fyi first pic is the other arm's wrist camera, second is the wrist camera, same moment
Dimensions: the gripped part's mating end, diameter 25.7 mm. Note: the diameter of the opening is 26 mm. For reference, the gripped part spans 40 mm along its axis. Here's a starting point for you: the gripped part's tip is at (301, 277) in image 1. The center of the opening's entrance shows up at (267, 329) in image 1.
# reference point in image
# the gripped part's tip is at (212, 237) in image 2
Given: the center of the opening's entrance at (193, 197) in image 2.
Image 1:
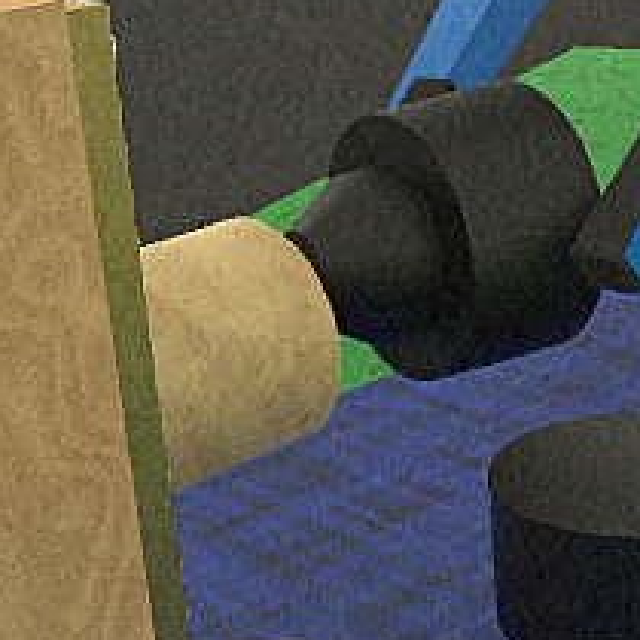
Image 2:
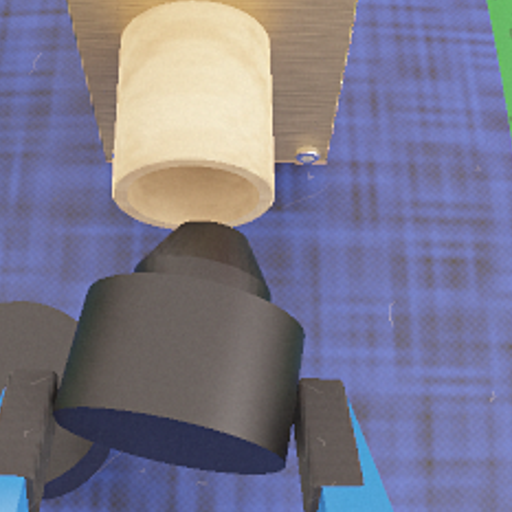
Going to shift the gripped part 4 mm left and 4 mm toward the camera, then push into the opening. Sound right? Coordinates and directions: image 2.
No. That move goes the wrong way. Swing the gripped part's back end 10 degrees right, pivoting on its tip. Move the gripped part 4 mm left and 4 mm away from the camera. Then push it straight in.
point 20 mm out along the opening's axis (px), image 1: (370, 290)
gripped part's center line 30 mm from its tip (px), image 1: (469, 231)
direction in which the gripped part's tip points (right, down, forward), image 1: [-0.85, 0.32, -0.43]
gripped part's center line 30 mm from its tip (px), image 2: (179, 389)
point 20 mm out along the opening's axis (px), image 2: (191, 293)
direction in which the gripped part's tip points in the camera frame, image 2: [0.22, -0.93, 0.28]
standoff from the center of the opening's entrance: 10 mm
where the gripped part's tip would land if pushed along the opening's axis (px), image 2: (213, 188)
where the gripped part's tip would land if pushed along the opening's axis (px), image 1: (247, 296)
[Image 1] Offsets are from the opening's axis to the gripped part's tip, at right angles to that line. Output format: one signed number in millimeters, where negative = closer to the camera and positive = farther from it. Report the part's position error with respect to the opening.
2
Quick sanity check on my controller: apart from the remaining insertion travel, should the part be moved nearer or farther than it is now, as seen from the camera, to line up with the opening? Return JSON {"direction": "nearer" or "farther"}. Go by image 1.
{"direction": "nearer"}
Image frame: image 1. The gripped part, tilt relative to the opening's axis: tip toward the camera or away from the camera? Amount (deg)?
away, 10 degrees
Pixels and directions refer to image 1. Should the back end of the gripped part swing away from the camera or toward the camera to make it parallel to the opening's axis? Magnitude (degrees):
away, 10 degrees
